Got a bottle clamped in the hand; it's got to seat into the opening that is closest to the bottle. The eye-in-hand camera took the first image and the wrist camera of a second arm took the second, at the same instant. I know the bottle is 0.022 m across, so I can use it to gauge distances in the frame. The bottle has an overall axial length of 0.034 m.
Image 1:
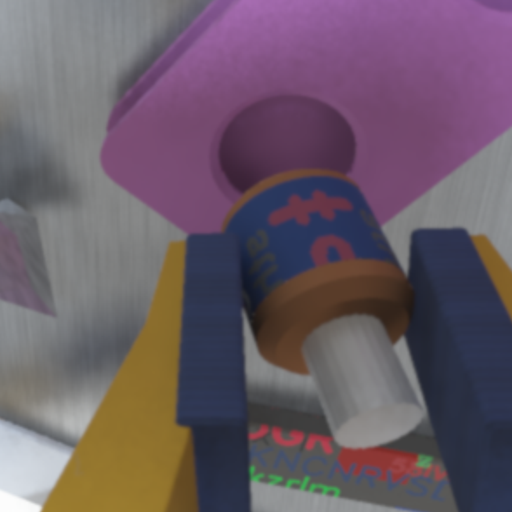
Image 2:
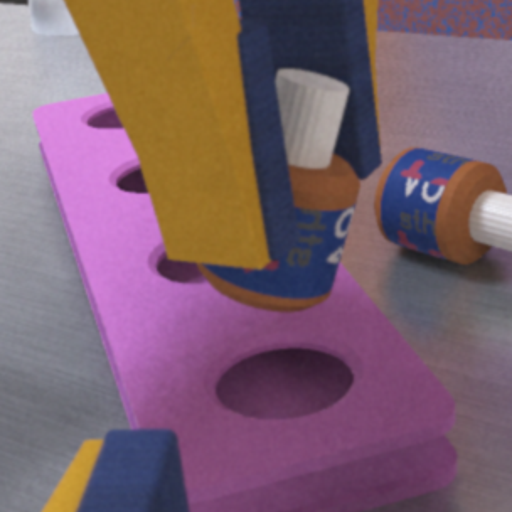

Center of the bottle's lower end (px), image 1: [287, 210]
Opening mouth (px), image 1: [287, 158]
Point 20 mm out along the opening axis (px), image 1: [298, 230]
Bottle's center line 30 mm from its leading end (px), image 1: [364, 392]
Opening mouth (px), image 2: [283, 373]
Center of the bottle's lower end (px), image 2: [261, 286]
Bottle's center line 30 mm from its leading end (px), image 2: [306, 107]
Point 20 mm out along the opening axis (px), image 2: [271, 267]
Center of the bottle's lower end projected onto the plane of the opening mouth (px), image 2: [271, 375]
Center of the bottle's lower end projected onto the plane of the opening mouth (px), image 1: [279, 151]
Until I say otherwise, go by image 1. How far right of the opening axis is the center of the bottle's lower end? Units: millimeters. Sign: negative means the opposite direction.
-1
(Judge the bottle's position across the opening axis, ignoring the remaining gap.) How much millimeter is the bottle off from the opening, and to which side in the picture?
1 mm to the left
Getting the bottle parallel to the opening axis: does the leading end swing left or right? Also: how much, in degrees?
Right, 12 degrees
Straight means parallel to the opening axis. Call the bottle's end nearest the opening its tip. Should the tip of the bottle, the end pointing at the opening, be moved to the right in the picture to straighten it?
Yes
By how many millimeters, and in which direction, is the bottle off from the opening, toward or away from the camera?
2 mm toward the camera
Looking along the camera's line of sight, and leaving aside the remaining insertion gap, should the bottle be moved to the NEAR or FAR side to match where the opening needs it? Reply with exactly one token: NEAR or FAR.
FAR
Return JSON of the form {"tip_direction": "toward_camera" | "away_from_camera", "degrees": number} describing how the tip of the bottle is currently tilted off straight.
{"tip_direction": "toward_camera", "degrees": 16}
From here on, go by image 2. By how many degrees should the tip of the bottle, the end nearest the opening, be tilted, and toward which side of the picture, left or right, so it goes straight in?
19° to the right
